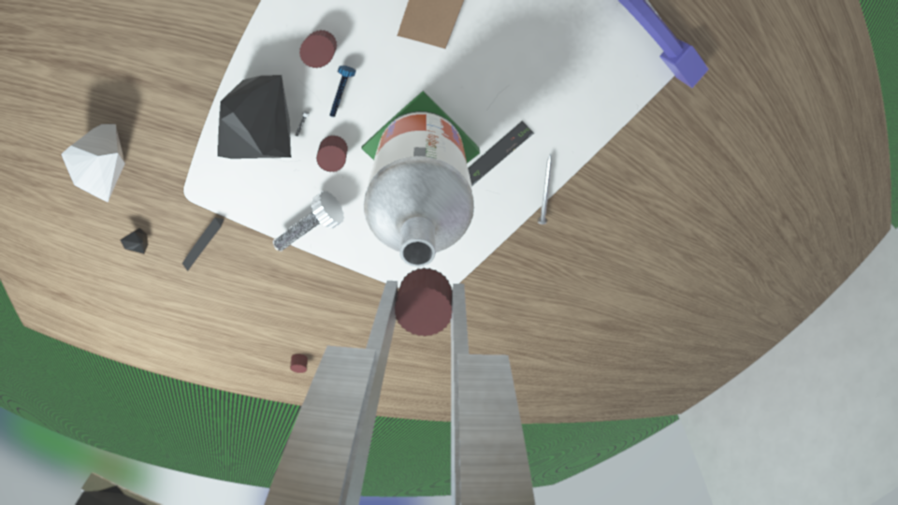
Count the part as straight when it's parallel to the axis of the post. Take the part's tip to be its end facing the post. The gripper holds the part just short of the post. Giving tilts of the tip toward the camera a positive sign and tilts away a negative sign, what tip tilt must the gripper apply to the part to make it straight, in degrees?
+14°

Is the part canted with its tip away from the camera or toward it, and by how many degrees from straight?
Tip away from the camera, 14°

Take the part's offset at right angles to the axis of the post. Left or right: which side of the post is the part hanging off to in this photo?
right

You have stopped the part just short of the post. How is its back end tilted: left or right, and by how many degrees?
Left, 4°
